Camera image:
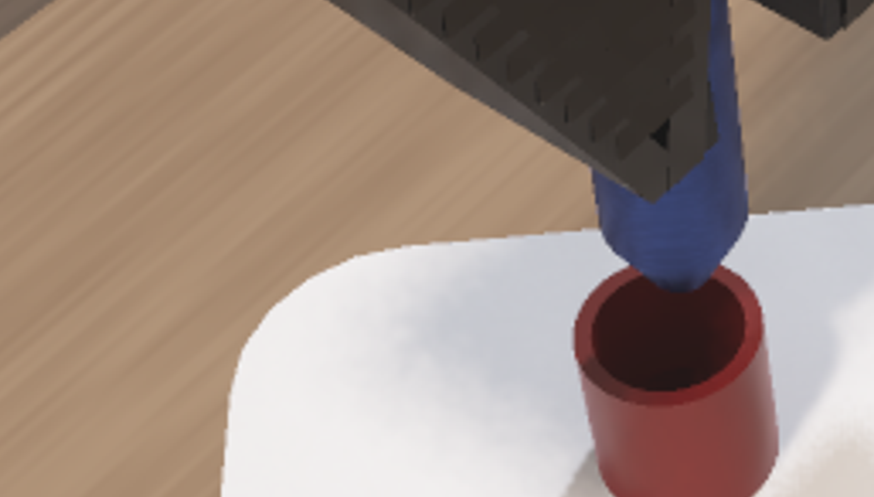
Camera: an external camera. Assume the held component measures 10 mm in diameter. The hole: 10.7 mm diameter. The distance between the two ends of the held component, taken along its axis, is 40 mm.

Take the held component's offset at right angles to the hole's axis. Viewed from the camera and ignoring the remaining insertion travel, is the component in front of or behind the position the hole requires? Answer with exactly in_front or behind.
behind

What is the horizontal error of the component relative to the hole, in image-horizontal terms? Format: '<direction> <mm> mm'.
right 1.5 mm

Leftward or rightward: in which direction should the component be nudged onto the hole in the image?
Leftward
